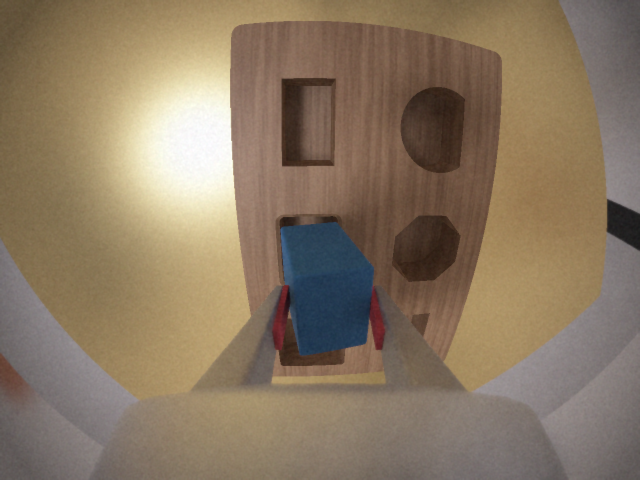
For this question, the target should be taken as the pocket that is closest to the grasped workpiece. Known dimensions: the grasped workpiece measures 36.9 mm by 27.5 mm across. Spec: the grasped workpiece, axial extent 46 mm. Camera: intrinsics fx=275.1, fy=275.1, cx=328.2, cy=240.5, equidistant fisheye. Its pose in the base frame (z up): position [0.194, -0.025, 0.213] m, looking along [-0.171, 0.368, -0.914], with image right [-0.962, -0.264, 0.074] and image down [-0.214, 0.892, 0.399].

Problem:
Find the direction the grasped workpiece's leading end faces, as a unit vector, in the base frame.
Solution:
[0.17, 0.05, -0.98]

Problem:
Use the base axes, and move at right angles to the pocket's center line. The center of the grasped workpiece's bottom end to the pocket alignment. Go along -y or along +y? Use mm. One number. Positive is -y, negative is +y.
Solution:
-2.2

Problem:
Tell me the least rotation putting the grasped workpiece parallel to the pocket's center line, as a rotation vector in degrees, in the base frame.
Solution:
[-3, 10, 0]

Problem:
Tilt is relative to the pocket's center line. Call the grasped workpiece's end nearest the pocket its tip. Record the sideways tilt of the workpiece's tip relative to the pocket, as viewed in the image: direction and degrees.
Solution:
Left, 10°

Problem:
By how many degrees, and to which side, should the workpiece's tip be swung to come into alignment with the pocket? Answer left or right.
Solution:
10 degrees, right

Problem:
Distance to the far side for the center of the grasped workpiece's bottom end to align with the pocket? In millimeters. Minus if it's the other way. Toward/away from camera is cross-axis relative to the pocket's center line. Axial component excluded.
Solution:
2.1

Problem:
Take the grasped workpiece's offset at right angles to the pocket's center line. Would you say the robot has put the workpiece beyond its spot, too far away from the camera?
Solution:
No

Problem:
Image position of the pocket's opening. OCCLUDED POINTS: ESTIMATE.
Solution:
(309, 253)

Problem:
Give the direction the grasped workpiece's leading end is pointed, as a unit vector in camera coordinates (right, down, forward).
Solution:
[-0.25, -0.39, 0.89]

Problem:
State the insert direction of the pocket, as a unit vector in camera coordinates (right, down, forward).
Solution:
[-0.07, -0.40, 0.91]

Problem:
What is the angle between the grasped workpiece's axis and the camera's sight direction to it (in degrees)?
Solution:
29 deg

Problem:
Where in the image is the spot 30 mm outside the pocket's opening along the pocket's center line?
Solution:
(310, 283)

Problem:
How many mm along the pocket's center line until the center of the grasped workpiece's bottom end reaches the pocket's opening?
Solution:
10.9 mm

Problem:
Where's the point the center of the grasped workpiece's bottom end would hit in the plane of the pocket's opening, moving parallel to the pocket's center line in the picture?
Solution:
(310, 249)
